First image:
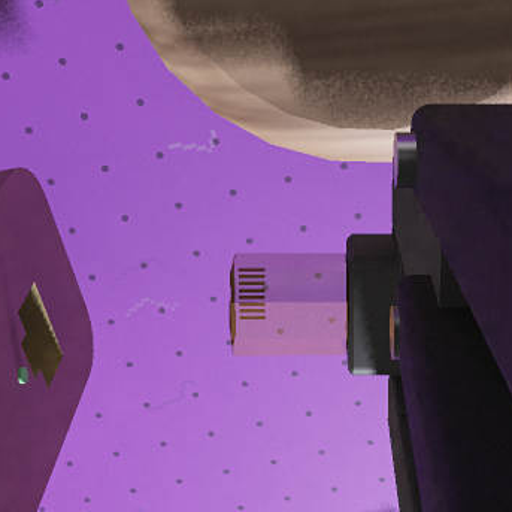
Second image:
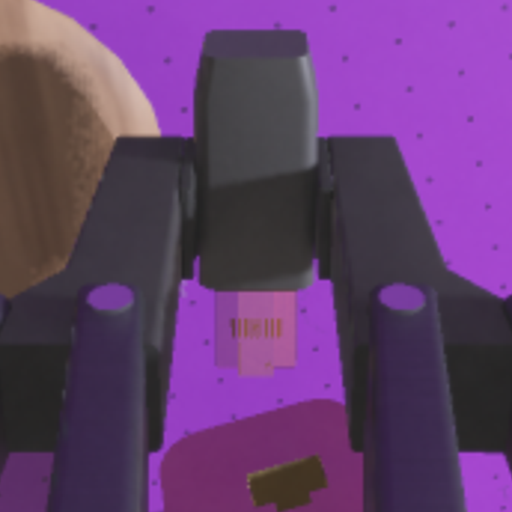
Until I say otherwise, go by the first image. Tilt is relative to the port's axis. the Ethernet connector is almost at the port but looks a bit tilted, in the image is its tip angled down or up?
its tip is angled up.
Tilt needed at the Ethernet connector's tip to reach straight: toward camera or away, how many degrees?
Away, 7°
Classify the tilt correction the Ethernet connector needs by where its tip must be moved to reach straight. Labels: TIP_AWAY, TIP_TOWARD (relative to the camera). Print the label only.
TIP_AWAY
